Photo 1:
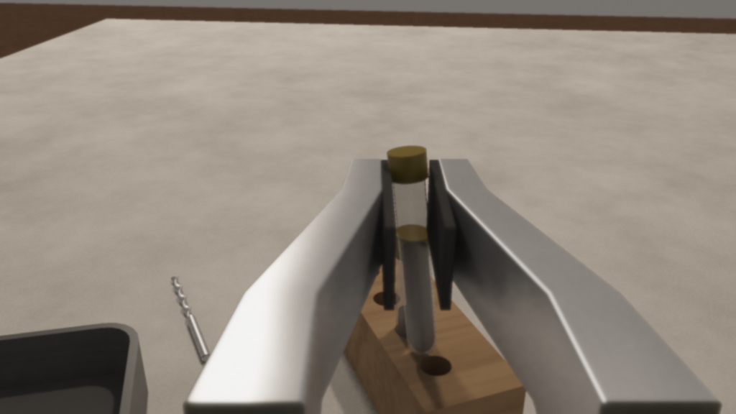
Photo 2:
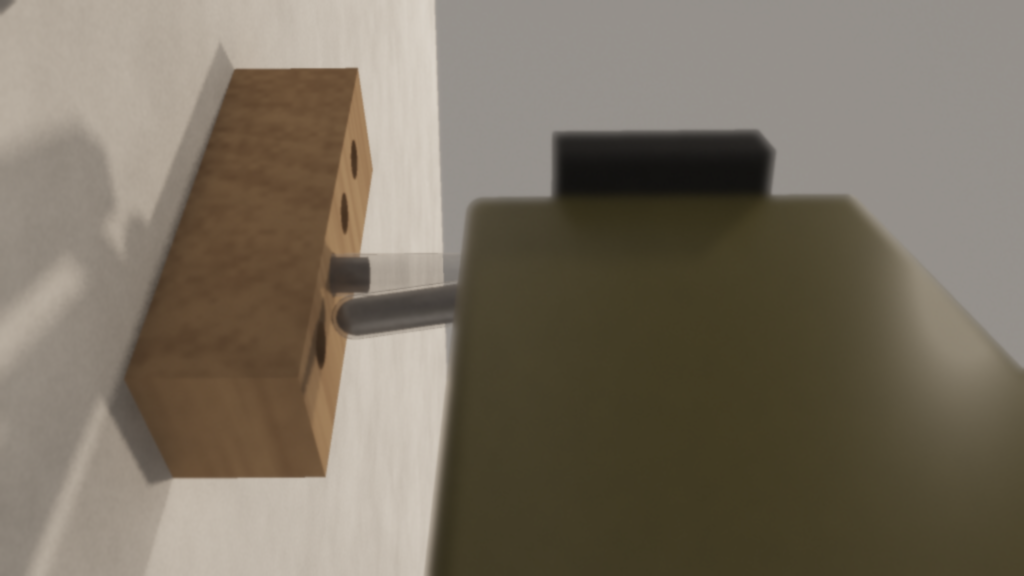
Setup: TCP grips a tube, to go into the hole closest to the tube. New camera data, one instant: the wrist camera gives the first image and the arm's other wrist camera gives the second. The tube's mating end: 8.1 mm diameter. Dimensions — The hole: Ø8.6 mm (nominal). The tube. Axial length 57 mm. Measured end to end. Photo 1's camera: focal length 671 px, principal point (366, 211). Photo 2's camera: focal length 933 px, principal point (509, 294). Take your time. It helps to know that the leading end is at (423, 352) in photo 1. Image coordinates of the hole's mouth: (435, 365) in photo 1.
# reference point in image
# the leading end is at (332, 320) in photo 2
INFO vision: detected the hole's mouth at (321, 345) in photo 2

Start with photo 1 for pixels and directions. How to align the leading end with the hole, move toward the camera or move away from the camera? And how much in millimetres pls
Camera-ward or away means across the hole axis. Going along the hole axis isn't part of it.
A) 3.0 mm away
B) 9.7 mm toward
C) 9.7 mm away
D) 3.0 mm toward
D

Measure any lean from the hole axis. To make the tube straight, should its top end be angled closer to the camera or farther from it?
It should be angled closer to the camera.

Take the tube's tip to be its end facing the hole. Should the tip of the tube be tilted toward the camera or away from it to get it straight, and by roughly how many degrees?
Away from the camera, 4°

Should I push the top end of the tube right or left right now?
Right

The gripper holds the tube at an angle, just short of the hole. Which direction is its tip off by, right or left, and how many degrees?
Right, 6 degrees
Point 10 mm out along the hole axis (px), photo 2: (377, 344)
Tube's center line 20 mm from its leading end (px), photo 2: (443, 304)
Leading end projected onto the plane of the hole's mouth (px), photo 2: (323, 320)
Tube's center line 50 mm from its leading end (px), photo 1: (408, 179)
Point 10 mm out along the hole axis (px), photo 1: (437, 335)
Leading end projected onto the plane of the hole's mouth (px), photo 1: (423, 357)
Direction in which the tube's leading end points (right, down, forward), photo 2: [-0.99, 0.14, -0.03]

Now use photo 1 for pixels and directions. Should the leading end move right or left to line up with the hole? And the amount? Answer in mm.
Right, 3.5 mm
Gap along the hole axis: 1.7 mm

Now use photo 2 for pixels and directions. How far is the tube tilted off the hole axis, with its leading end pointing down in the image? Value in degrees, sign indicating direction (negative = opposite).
8

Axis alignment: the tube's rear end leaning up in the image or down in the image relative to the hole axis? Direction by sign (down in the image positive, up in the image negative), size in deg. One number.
-8
